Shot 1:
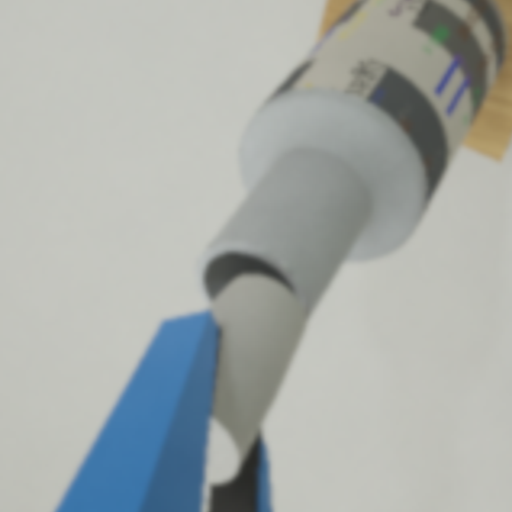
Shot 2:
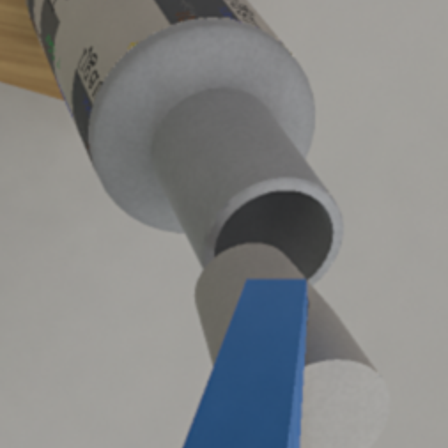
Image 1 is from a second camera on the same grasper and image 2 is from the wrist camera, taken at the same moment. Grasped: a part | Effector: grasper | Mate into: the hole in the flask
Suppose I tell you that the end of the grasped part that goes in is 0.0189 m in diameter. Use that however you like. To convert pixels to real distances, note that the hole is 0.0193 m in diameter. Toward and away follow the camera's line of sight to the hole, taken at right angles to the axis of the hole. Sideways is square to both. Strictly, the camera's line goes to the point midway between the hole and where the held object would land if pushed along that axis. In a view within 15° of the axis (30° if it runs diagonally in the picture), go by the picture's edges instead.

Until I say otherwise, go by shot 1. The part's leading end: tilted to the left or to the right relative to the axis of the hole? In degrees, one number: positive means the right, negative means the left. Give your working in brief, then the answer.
Leading end at (265, 310)
10 mm back along its center line: (240, 348)
If it were straight, that would be at (240, 348)
The difference has a component of 0.0 px to the left
At about 6.01 px/mm, that's 0.0 / 6.01 = 0.0 mm
Its rear end leans asin(0.0 / 10) = 0° that way
Answer: 0

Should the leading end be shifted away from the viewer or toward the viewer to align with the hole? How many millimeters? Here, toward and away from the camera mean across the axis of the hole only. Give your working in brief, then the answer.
Shot 1: leading end at (265, 310), hole at (250, 294)
Shot 2: leading end at (244, 287), hole at (274, 244)
Let g be the gap along the axis, d the offset away from shot 1's camera, and s the offset to the right in shot 1
s ≈ 3.9 mm
In shot 1 it looks 0.7 mm out along the axis: 0.75 g + 0.66 d - 0.01 s = 0.7
In shot 2 it looks -7.1 mm across the axis (right is positive): 0.91 d - 0.41 s = -7.1
Solving: g = 6.3 mm, d = -6.0 mm
Answer: Away, 6.0 mm

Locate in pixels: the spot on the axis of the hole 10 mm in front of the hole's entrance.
(225, 329)

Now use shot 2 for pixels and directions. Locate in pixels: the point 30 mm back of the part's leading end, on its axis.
(314, 415)

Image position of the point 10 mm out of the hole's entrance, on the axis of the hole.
(296, 280)

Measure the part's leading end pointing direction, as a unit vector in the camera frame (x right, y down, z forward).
[-0.34, -0.53, 0.78]

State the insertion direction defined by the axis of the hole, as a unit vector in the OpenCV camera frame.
[-0.34, -0.53, 0.78]

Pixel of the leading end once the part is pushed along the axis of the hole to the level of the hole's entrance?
(232, 264)

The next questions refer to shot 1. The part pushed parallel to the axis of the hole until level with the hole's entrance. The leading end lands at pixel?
(281, 287)
